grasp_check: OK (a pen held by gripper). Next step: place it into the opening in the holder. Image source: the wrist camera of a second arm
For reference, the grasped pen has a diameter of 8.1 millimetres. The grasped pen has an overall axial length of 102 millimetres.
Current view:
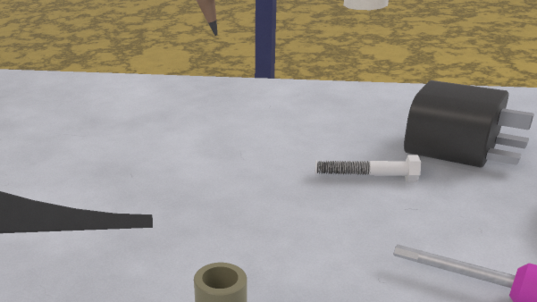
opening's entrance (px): (220, 277)
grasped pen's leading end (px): (216, 35)
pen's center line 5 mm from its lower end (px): (210, 16)
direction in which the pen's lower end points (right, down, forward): [0.32, 0.85, 0.43]
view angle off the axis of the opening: 52.2°
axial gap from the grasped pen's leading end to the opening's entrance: 82.8 mm
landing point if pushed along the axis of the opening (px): (223, 277)
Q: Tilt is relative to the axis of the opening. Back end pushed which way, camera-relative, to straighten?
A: Toward the camera.
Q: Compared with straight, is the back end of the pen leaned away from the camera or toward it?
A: Away from the camera
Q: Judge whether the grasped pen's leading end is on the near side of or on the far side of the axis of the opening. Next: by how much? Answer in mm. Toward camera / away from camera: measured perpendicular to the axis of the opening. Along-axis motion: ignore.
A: 0.1 mm to the near side
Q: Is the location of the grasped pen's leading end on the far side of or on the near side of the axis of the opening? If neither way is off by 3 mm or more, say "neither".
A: neither
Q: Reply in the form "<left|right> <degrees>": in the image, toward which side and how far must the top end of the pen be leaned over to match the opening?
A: right 15.1
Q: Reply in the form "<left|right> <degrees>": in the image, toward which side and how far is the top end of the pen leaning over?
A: left 15.1
